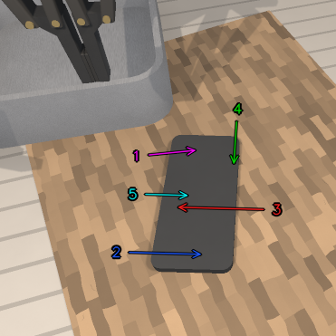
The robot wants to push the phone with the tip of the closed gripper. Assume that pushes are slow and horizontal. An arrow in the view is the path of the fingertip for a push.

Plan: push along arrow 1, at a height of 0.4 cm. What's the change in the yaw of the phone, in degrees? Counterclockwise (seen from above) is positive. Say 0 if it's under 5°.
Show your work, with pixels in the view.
The push goes from (148, 154) to (194, 150).
In the view, it goes mostly right.
The center of mass is at (199, 197).
The push's line passes above the center of mass.
Pushing right, above the center of mass, turns it clockwise.
Answer: -19
